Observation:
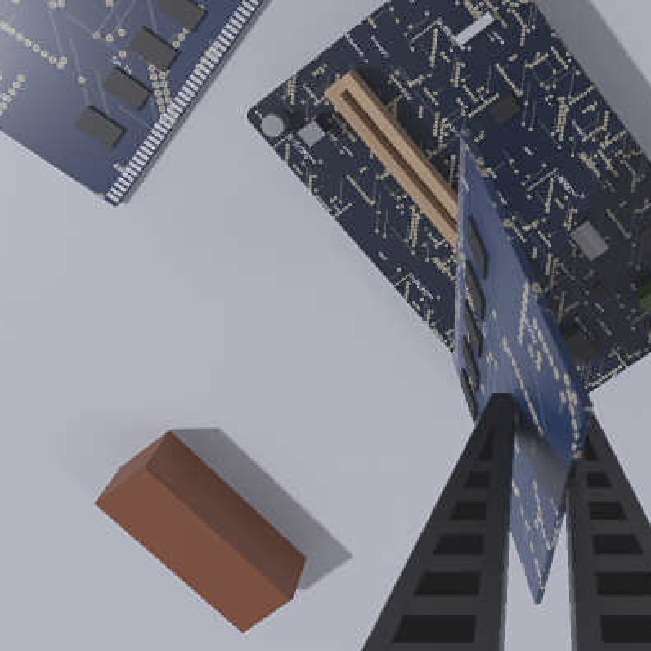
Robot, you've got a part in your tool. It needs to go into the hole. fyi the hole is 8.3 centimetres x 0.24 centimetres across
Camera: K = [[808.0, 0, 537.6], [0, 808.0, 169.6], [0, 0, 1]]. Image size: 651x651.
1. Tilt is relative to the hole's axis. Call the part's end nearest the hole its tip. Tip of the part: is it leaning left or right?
Left.

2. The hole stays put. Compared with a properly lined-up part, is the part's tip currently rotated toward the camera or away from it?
The tip is rotated 24.7° toward the camera.

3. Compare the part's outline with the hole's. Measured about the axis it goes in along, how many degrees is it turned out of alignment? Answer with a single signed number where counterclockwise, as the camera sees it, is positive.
-36.2 degrees

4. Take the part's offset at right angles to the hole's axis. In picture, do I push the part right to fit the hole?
No

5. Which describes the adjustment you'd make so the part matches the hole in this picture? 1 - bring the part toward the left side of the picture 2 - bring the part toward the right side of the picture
1

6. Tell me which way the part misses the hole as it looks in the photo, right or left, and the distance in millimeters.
Right, 6 millimeters
